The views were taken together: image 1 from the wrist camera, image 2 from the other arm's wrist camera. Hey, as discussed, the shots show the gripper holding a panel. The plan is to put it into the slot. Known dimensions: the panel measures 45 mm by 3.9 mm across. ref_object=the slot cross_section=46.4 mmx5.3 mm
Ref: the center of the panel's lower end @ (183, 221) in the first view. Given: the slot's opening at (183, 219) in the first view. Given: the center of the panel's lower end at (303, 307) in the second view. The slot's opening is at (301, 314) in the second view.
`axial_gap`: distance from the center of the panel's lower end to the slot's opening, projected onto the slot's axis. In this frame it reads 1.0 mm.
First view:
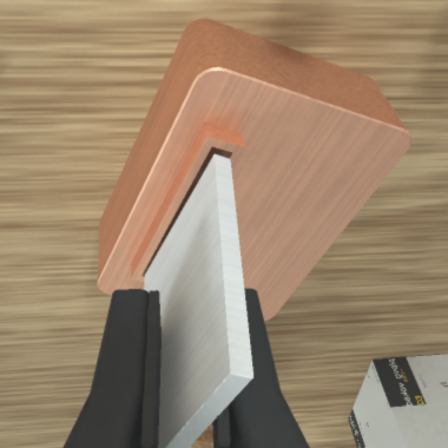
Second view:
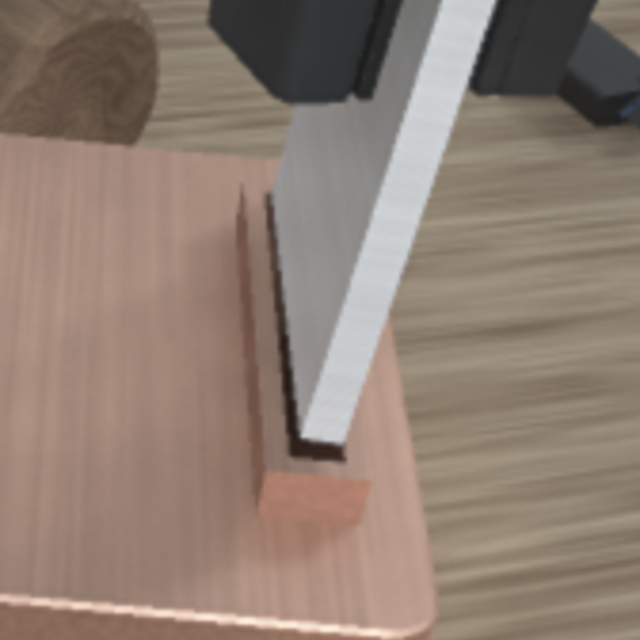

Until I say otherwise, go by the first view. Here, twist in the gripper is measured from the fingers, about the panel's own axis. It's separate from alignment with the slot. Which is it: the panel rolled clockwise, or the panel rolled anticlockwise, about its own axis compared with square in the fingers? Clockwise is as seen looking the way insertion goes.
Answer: Clockwise

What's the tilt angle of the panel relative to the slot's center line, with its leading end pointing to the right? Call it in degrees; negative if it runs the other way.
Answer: 4.7

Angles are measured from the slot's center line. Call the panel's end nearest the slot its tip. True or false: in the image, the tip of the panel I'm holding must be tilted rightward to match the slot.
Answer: False
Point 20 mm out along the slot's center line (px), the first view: (190, 282)
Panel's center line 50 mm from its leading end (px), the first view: (184, 418)
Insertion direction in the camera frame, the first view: [-0.09, -0.63, 0.77]
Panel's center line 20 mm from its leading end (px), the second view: (358, 129)
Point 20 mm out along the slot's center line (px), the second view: (340, 139)
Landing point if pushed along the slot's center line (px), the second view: (301, 315)
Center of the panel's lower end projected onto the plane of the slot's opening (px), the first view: (183, 219)
